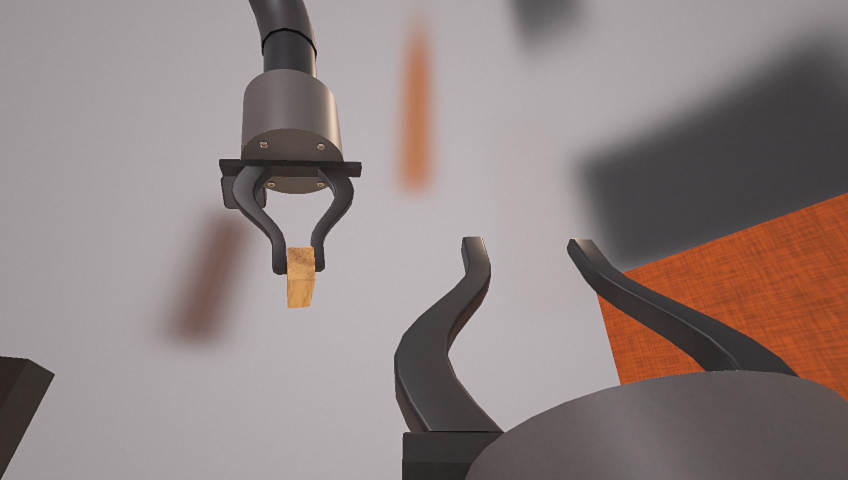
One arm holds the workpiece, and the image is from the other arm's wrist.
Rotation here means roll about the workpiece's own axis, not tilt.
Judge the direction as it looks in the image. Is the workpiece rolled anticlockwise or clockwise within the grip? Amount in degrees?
Clockwise, 5 degrees

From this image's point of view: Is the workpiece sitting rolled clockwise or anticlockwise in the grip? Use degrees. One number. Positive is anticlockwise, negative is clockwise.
-5

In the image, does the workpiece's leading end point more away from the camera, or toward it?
Toward

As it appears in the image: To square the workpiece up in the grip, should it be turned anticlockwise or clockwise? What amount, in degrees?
Anticlockwise, 5 degrees

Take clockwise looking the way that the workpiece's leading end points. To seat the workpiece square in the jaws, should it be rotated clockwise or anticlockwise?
Clockwise
